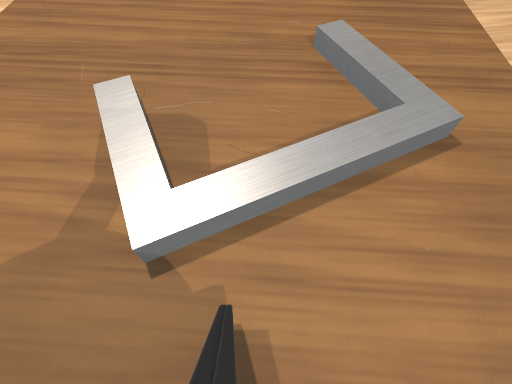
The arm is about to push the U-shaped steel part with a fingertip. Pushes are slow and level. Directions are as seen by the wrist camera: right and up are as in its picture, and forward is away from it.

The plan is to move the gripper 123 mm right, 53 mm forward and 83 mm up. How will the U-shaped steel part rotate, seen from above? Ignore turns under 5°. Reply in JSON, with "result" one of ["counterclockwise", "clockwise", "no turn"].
{"result": "no turn"}

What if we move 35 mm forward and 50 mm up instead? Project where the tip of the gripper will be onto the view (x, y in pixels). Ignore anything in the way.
[234, 169]

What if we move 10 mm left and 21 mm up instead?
[196, 247]
